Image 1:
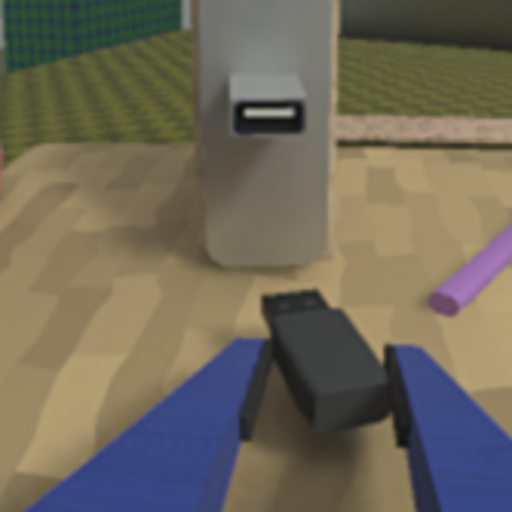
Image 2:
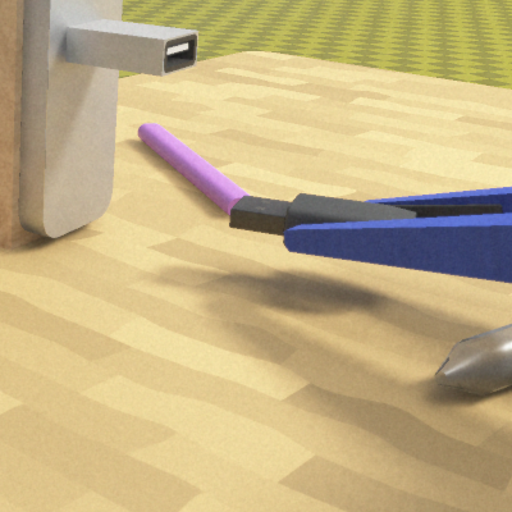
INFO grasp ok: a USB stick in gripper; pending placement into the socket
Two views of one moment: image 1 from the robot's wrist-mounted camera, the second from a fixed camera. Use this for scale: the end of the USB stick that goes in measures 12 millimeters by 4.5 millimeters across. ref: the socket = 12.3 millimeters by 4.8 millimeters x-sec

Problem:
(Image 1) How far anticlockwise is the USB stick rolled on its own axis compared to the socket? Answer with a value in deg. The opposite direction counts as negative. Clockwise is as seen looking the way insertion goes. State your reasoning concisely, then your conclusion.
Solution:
Across its tip, its midline runs from (259, 304) to (317, 297)
Matched to the socket, that would run from (259, 304) to (317, 296)
So it's rolled about 1° clockwise
Answer: -1
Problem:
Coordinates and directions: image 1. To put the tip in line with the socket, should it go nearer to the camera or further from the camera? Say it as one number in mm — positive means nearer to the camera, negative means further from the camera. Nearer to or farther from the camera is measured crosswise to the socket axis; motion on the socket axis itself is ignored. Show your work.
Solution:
Image 1: tip at (289, 300), socket at (268, 117)
Image 2: tip at (236, 210), socket at (180, 53)
Let g be the gap along the axis, d the offset away from image 1's camera, and s the offset to the right in image 1
s ≈ -2.1 mm
In image 1 it looks 36.8 mm out along the axis: 0.26 g + 0.97 d + 0.03 s = 36.8
In image 2 it looks 17.7 mm out along the axis: 0.89 g + 0.16 d + 0.43 s = 17.7
Solving: g = 14.8 mm, d = 34.0 mm
Answer: +34.0
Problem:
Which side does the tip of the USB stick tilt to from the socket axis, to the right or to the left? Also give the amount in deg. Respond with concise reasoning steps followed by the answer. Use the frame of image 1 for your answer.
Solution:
Tip at (289, 300)
30 mm back along its center line: (339, 385)
If it were straight, that would be at (303, 390)
The difference has a component of 36.7 px to the right
At about 6.12 px/mm, that's 36.7 / 6.12 = 6.0 mm
Its back end leans asin(6.0 / 30) = 12° that way, so its tip points to the left
Answer: 12° left
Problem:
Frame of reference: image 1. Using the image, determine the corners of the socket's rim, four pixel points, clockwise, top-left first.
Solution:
(238, 106), (299, 105), (299, 128), (238, 129)
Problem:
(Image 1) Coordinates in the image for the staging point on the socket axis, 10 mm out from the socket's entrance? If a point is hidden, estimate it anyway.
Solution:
(271, 131)
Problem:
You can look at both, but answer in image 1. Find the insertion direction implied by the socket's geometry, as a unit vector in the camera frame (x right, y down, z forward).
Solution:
[-0.09, -0.30, 0.95]
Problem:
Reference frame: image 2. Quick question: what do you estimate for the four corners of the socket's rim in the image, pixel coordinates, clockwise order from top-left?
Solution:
(167, 46), (194, 38), (193, 60), (166, 68)
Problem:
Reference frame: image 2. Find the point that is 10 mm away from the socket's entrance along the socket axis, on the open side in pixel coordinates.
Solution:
(222, 58)
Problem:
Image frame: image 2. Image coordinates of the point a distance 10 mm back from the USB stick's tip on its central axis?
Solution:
(281, 217)
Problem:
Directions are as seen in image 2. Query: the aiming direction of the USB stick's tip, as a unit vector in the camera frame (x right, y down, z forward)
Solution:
[-0.89, -0.14, 0.44]
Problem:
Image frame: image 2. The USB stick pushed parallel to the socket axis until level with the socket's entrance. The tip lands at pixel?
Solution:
(177, 197)
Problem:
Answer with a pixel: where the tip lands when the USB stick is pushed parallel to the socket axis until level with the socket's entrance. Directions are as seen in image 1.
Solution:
(283, 267)
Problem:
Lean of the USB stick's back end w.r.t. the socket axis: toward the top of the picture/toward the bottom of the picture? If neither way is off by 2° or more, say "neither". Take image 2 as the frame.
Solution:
up
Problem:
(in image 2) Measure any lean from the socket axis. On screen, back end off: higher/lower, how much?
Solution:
Higher, 3°
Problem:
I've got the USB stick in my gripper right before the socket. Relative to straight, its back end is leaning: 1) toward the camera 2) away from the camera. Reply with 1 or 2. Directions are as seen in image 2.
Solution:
2
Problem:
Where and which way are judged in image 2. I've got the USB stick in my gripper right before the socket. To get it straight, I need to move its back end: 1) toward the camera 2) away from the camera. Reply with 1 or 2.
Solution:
1
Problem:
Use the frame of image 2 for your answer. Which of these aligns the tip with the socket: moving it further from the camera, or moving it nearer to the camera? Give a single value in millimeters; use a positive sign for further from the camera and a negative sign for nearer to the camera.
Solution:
-12.1
